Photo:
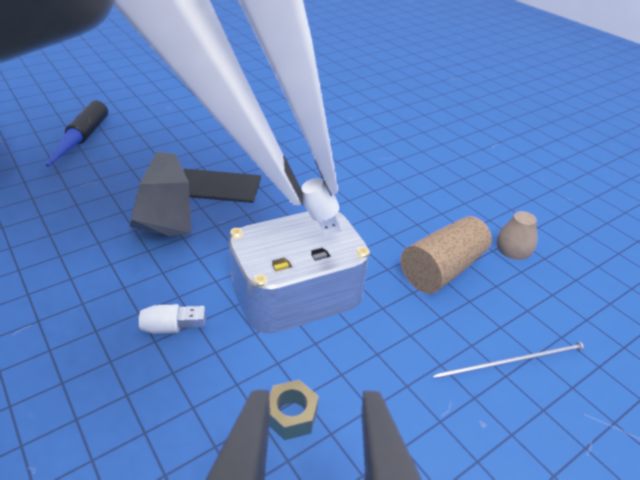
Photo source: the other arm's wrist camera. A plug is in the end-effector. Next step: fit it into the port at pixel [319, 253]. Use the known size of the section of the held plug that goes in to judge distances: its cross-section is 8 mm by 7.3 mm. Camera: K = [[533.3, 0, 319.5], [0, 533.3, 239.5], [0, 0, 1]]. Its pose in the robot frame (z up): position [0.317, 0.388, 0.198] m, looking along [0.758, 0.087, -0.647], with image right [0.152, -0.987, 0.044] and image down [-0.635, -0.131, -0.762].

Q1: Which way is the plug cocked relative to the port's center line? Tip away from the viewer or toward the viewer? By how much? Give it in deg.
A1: 12° away
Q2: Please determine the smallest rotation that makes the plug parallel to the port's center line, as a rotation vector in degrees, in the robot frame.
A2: [19, 13, 0]
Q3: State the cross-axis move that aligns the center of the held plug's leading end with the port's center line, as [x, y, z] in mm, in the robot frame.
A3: [-6.1, 4.6, 0.0]
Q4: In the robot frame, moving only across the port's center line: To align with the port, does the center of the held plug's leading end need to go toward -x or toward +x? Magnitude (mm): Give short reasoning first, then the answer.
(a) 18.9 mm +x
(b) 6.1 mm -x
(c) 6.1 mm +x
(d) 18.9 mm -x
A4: Move to the right ≈ -5.2 mm, along [0.10, -1.00, 0.00]
Move away from the viewer ≈ -5.6 mm, along [1.00, 0.10, 0.00]
x: -5.2 × 0.1 + -5.6 × 1.0 = -6.1 mm
Answer: b
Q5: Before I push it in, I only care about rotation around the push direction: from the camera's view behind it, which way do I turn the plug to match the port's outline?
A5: Counterclockwise
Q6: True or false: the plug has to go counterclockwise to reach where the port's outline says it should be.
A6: True.
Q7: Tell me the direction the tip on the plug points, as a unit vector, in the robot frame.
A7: [0.22, -0.33, -0.92]
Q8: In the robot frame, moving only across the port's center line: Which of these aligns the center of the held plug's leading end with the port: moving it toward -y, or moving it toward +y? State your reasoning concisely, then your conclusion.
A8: Move to the right ≈ -5.2 mm, along [0.10, -1.00, 0.00]
Move away from the viewer ≈ -5.6 mm, along [1.00, 0.10, 0.00]
y: -5.2 × -1.0 + -5.6 × 0.1 = 4.6 mm
Answer: +y
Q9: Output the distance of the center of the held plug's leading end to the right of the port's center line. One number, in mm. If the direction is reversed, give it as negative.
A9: +5.2
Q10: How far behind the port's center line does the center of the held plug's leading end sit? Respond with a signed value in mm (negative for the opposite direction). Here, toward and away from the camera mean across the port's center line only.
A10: +5.6
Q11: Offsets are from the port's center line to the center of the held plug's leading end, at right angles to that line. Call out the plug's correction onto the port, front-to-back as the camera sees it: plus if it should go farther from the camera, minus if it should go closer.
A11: -5.6 mm
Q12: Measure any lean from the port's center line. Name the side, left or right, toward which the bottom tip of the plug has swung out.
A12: right
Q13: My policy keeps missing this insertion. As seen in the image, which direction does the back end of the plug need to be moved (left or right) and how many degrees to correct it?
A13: Right, 20 degrees
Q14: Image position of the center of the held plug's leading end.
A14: (332, 228)
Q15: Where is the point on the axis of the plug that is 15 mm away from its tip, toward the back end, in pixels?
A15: (322, 207)
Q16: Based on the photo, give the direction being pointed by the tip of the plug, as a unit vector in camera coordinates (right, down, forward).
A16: [0.32, 0.60, 0.73]
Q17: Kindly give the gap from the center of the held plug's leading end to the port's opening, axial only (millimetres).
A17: 11.5
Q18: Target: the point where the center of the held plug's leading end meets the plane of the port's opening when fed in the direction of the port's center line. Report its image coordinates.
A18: (331, 246)
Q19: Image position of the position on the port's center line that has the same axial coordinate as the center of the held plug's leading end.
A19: (321, 235)
